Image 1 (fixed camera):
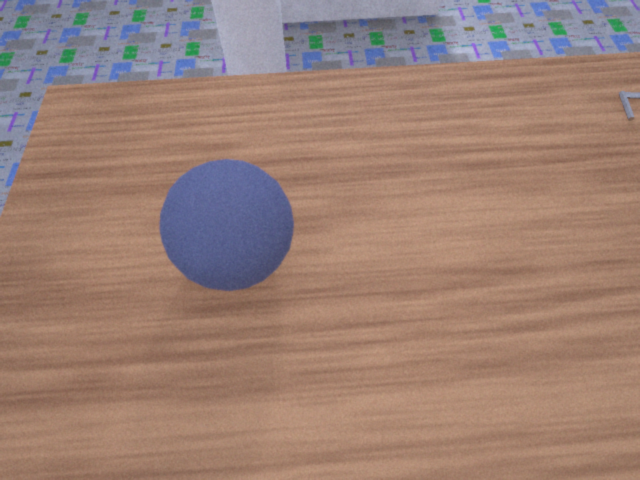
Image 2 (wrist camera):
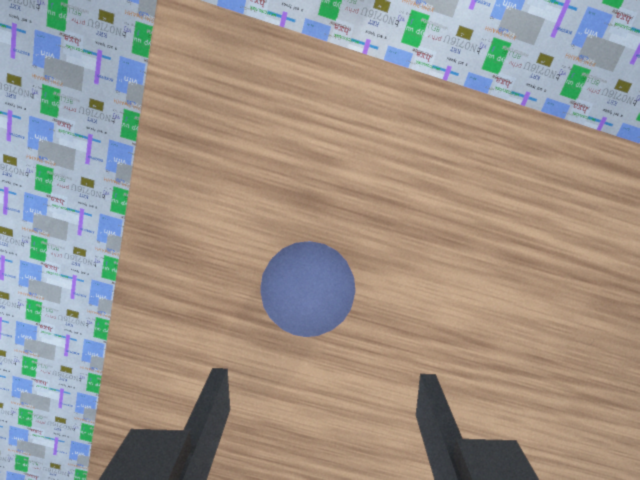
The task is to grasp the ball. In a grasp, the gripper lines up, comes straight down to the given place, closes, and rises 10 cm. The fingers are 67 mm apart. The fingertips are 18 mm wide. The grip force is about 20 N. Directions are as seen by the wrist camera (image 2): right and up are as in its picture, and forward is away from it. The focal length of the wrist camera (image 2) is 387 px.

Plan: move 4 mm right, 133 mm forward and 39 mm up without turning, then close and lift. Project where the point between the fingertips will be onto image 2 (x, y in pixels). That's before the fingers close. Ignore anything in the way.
[327, 261]

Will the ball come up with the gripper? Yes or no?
No
